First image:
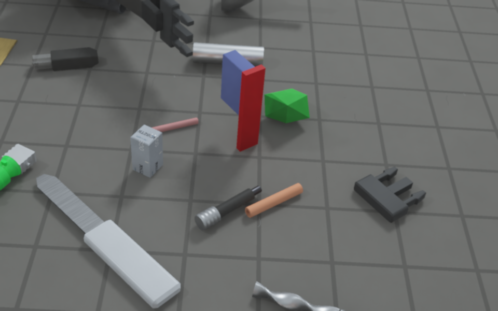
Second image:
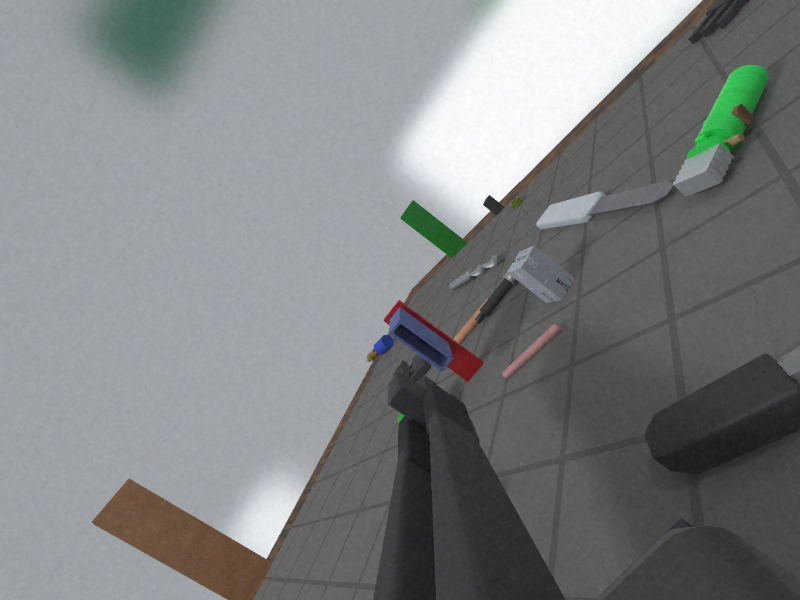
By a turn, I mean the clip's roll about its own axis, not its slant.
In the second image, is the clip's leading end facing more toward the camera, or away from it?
away
